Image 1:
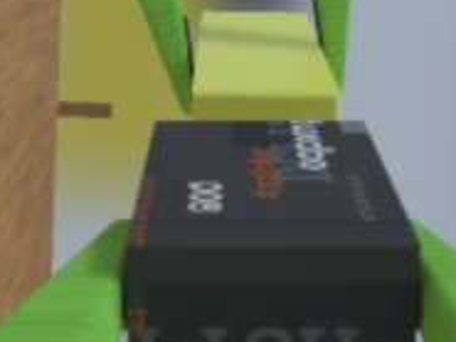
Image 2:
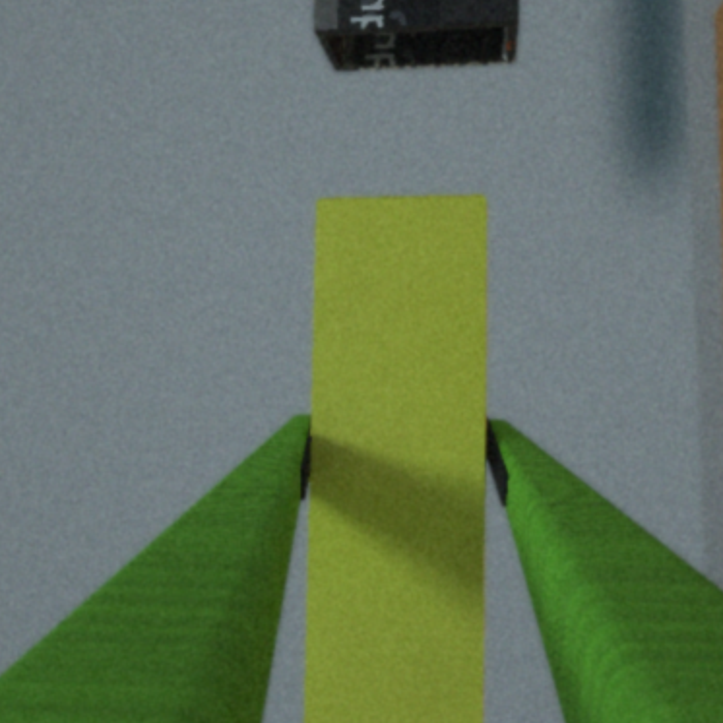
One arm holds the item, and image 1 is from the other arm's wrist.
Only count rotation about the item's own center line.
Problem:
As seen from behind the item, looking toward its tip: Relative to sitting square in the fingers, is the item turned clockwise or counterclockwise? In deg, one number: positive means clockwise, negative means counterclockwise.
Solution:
-9
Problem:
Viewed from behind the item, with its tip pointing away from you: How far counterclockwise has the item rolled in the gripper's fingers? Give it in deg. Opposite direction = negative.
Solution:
+9
